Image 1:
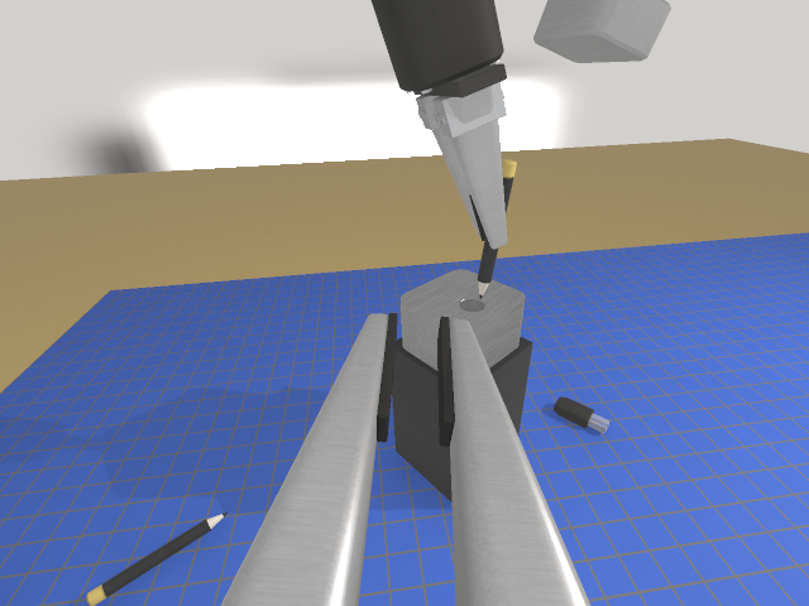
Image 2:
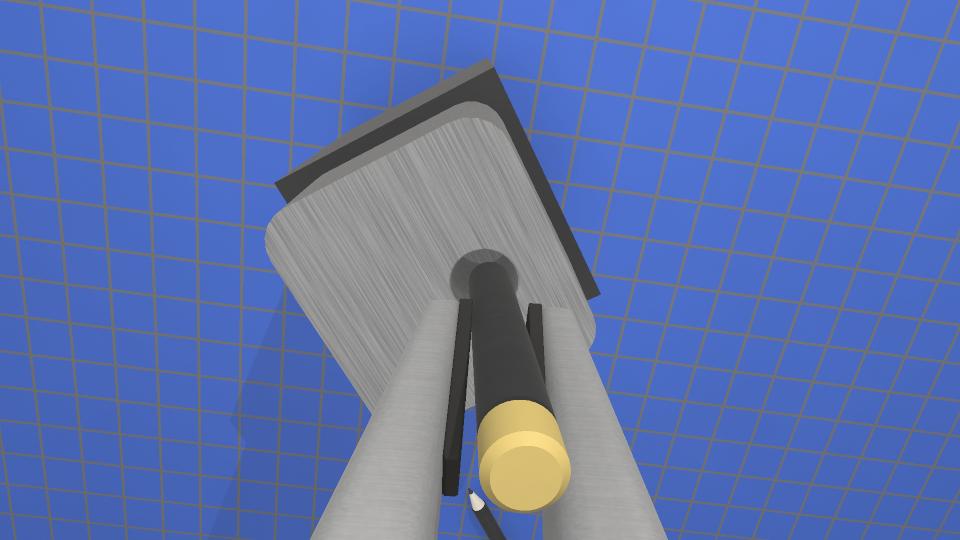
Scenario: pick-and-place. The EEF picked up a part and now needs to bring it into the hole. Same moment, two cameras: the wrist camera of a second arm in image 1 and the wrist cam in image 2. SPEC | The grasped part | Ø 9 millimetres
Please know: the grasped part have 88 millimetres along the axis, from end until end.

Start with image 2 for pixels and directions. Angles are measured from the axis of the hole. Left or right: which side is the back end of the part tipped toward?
Right
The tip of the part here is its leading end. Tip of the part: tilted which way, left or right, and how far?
1.8° to the left
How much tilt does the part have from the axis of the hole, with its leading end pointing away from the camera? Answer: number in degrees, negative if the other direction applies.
6.7
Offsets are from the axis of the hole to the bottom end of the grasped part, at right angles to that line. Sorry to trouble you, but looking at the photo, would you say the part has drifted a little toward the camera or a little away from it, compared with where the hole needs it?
toward
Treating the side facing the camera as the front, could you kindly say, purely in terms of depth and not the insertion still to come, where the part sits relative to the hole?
In front of it
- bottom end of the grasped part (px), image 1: (480, 298)
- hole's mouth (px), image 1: (472, 304)
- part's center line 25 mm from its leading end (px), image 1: (487, 264)
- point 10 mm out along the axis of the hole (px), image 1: (472, 291)
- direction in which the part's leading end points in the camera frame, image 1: [-0.09, 0.87, 0.49]
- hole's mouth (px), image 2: (484, 282)
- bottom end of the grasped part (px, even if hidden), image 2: (486, 267)
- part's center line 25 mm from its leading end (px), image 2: (492, 296)
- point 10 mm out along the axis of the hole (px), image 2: (484, 298)
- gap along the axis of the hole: 4 mm
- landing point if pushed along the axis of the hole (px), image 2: (486, 261)
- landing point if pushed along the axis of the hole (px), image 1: (480, 304)
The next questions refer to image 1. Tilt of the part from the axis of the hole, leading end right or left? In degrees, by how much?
6.7 deg left
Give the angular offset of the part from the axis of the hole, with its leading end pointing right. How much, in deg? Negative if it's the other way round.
-6.7
